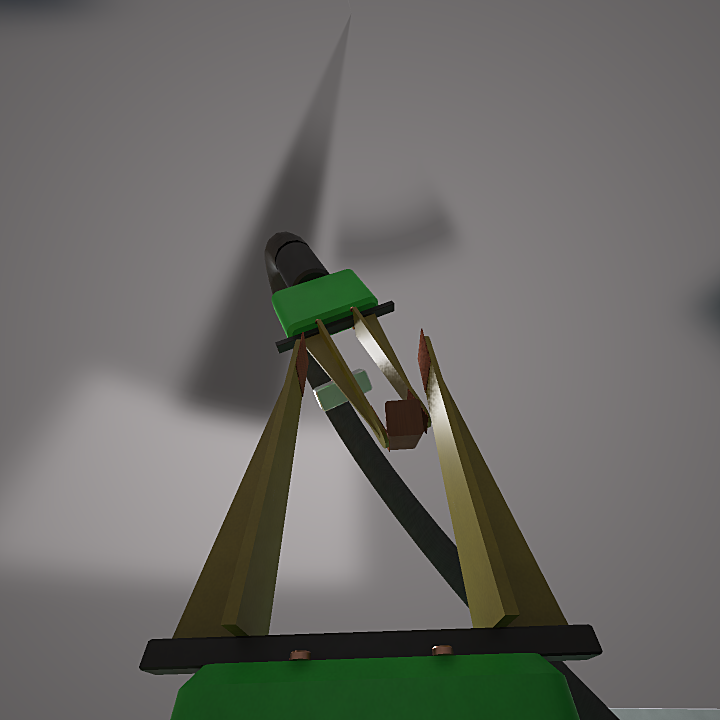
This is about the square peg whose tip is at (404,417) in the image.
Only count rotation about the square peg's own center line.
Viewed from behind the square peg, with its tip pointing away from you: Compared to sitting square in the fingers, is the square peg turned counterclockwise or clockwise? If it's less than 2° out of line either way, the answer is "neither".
counterclockwise
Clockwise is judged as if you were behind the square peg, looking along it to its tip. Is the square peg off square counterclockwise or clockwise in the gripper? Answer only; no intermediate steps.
counterclockwise
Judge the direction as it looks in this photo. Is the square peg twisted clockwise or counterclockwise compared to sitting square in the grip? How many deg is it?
clockwise, 22°
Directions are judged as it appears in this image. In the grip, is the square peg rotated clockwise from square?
yes
